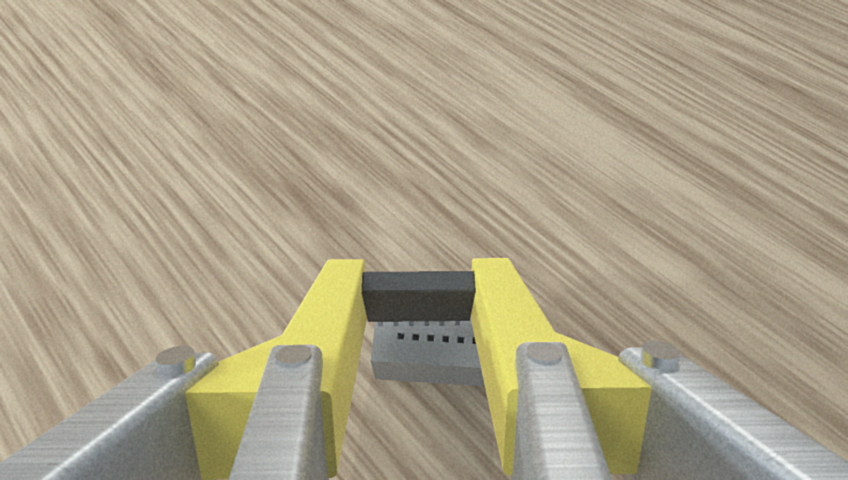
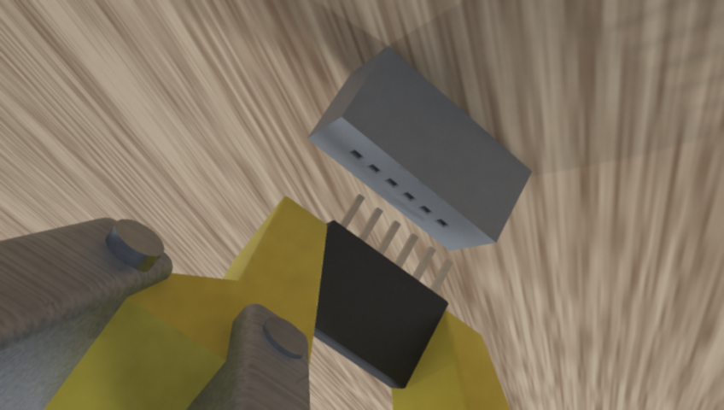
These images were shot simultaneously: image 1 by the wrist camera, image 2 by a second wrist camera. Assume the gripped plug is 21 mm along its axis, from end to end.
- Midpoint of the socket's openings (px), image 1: (438, 338)
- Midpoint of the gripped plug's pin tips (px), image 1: (418, 323)
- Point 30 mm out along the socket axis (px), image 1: (443, 278)
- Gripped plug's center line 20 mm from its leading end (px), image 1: (418, 283)
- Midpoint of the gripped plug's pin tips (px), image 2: (405, 229)
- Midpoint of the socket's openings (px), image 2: (400, 189)
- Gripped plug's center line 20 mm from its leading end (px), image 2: (342, 341)
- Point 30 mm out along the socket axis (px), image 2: (299, 362)
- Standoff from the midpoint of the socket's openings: 3.9 mm
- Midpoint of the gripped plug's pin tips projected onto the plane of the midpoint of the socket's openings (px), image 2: (417, 209)
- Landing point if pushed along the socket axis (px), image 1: (419, 330)
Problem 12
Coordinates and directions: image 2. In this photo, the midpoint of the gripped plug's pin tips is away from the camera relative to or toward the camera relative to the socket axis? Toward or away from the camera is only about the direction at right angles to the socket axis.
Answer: Away
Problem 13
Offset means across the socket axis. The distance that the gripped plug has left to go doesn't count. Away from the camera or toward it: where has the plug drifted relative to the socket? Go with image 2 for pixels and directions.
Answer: Away from it
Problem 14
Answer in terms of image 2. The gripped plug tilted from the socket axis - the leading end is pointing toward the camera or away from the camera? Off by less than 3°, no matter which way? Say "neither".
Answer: neither
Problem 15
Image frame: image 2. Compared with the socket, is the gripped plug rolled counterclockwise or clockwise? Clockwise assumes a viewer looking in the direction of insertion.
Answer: Counterclockwise
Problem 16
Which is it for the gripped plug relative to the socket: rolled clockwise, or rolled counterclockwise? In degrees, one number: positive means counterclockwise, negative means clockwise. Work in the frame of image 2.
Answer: +4
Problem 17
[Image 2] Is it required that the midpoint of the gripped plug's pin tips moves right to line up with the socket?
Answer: No
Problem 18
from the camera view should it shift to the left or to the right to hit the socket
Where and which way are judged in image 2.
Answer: to the left
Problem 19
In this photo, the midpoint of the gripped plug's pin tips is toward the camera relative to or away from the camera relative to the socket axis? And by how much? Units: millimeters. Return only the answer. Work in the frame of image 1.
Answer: Away, 1.8 mm
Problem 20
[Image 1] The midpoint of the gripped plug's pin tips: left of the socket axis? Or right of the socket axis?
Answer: Left
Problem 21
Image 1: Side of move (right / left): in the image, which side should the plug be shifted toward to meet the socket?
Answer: Right
